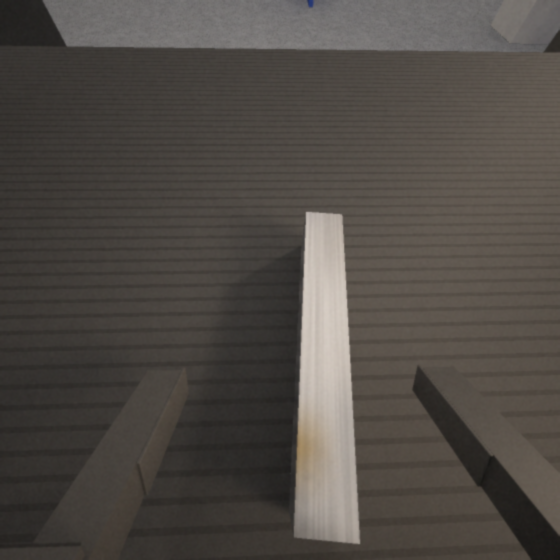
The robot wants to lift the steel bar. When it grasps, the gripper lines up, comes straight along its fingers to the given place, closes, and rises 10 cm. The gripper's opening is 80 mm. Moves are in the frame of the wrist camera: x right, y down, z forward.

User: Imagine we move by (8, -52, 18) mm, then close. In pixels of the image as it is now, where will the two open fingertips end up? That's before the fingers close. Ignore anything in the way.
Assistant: (222, 238) and (412, 238)

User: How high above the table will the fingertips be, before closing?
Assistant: 37 mm

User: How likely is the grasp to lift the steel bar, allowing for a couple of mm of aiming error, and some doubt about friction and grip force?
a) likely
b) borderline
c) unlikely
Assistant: c
